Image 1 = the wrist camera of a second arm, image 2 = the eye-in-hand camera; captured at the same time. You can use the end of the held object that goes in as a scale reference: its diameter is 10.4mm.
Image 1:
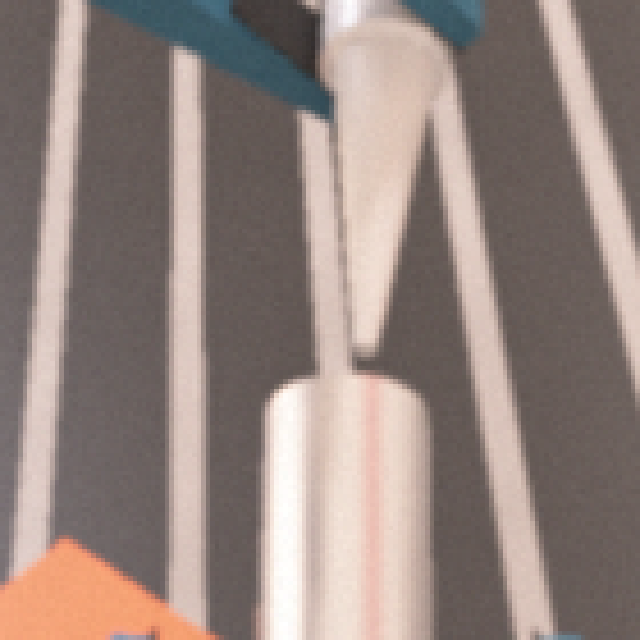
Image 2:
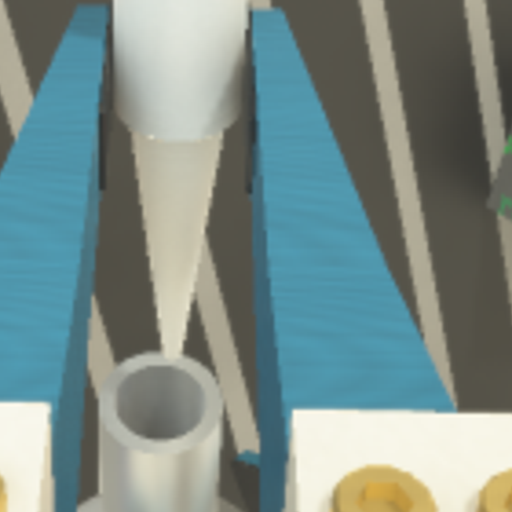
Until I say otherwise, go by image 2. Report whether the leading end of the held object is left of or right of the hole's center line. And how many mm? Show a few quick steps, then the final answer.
Leading end at (172, 353), hole at (160, 401)
Gap along the axis ≈ 7.6 mm
Pushed straight in, it lands at (171, 394)
Its miss has a component of 10.4 px right
Scale that way ≈ 8.39 px/mm
Offset = 10.4 / 8.39 = 1.2 mm
=> 1.2 mm right

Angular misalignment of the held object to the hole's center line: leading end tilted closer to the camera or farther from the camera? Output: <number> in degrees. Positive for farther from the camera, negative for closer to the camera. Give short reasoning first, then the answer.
If it were straight, the held object would be seen about 40° from end-on
It's seen about 44° from end-on
Its back end leans 44 - 40 = 4° farther from the camera, so its leading end points closer to the camera
=> -4

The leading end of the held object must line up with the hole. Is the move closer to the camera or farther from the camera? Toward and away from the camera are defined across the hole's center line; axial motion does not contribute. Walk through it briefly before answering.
Image 2: leading end at (172, 353), hole at (160, 401)
Image 1: leading end at (364, 349), hole at (346, 419)
Let g be the gap along the axis, d the offset away from image 2's camera, and s the offset to the right in image 2
s ≈ 1.2 mm
In image 2 it looks 5.5 mm out along the axis: 0.61 g + 0.79 d = 5.5
In image 1 it looks 6.5 mm out along the axis: 0.85 g - 0.38 d + 0.37 s = 6.5
Solving: g = 7.6 mm, d = 1.1 mm
=> Closer
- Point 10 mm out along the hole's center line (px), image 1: (347, 328)
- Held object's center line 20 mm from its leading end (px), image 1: (376, 187)
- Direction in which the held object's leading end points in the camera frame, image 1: [-0.06, 0.85, -0.53]
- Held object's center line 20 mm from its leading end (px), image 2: (175, 222)
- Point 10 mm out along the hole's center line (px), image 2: (161, 346)
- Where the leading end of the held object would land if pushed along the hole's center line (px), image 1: (364, 418)
